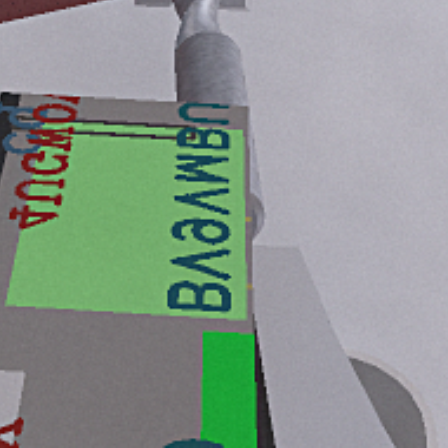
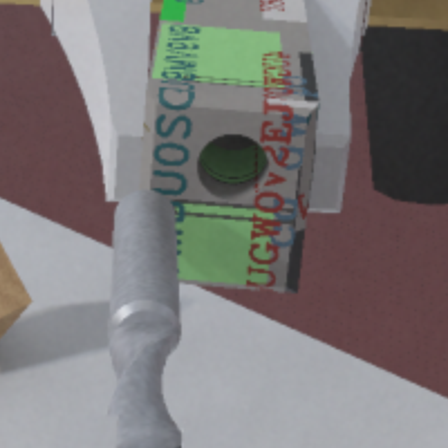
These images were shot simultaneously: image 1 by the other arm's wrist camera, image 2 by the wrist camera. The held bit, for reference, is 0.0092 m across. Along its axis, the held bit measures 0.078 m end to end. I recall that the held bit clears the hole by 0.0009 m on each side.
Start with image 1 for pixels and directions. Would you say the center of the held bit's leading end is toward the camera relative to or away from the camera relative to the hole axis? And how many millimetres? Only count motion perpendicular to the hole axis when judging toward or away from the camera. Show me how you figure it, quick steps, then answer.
Image 1: leading end at (225, 222), hole at (113, 175)
Image 2: leading end at (145, 215), hole at (233, 167)
Let g be the gap along the axis, d the offset away from image 1's camera, and s the offset to the right in image 1
s ≈ 12.7 mm
In image 1 it looks -3.8 mm out along the axis: 0.59 g - 0.81 d + 0.06 s = -3.8
In image 2 it looks 7.4 mm out along the axis: 0.4 g + 0.91 d - 0.06 s = 7.4
Solving: g = 2.9 mm, d = 7.7 mm
Answer: away, 7.7 mm
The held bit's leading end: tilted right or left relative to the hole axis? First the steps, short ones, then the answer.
Leading end at (225, 222)
30 mm back along its center line: (210, 78)
If it were straight, that would be at (225, 80)
The difference has a component of 15.6 px left
At about 7.57 px/mm, that's 15.6 / 7.57 = 2.1 mm
Its rear end leans asin(2.1 / 30) = 4° that way, so its leading end points right
Answer: right
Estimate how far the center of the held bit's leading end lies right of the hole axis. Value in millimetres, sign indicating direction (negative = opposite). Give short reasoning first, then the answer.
Leading end at (225, 222), hole at (113, 175)
Gap along the axis ≈ 2.8 mm
Pushed straight in, it lands at (225, 238)
Its miss has a component of 115.2 px right
Scale that way ≈ 9.08 px/mm
Offset = 115.2 / 9.08 = 12.7 mm
Answer: +12.7
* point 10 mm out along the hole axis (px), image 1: (119, 123)
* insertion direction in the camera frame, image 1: [-0.05, 0.41, -0.91]
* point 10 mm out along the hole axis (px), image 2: (232, 195)
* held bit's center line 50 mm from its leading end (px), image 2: (144, 402)
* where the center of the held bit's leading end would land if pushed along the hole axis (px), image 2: (146, 206)
